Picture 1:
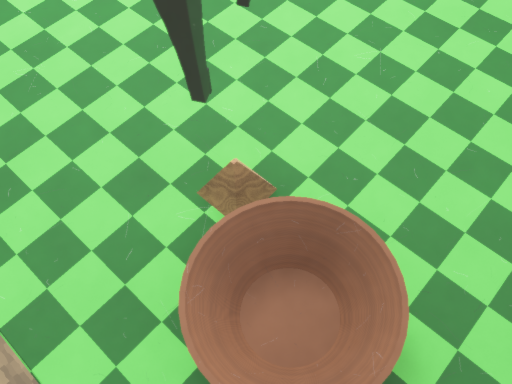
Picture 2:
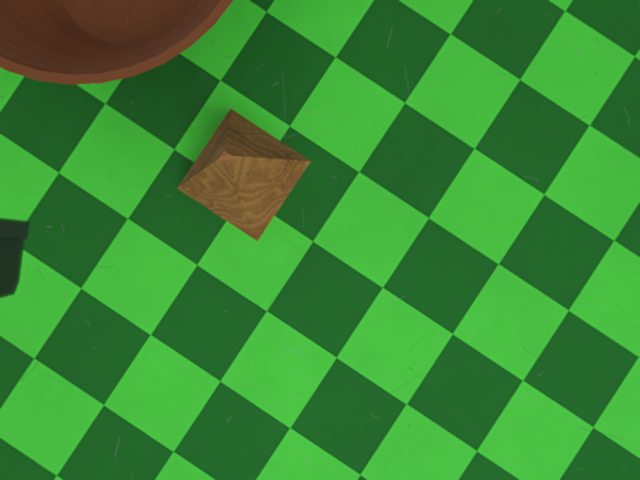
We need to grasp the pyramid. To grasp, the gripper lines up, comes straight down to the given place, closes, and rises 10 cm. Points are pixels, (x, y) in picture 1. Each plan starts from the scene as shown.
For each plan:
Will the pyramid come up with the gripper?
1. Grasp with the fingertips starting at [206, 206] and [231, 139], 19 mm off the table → No.
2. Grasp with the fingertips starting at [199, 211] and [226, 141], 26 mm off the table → No.
